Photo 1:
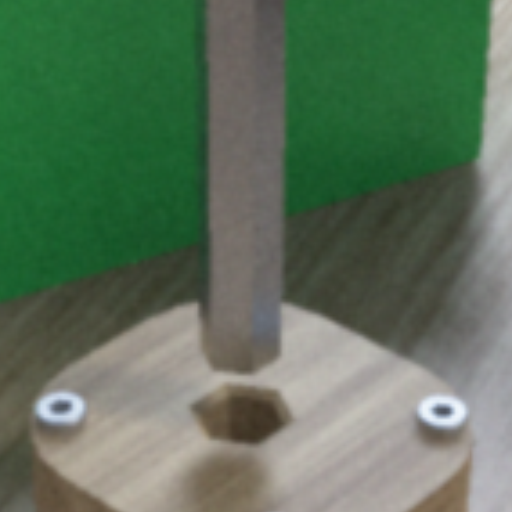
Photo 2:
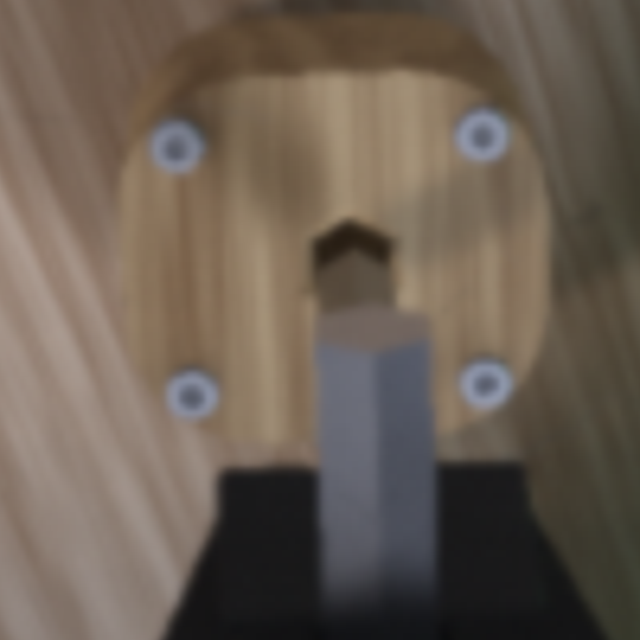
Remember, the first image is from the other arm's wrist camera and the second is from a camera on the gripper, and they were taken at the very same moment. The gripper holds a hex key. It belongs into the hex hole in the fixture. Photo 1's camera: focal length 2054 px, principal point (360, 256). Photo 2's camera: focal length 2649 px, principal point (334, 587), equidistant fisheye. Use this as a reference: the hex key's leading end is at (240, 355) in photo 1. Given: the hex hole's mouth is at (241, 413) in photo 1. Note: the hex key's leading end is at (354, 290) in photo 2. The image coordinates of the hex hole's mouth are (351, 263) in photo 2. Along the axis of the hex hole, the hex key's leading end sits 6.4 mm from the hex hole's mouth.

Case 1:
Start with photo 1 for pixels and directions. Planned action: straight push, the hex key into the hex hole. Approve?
Yes. It's lined up and straight, so guide it straight in.
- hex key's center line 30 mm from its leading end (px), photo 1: (240, 56)
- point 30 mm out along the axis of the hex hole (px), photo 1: (242, 125)
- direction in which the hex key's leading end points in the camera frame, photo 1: [-0.03, 0.84, 0.54]
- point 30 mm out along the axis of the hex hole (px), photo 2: (361, 402)
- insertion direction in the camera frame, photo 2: [-0.02, -0.46, 0.89]
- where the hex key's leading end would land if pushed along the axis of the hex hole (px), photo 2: (352, 263)
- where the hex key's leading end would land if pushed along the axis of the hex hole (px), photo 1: (240, 413)

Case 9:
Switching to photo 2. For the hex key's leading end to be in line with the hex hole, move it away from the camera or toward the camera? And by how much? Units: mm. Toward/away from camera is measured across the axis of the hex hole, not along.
0 mm
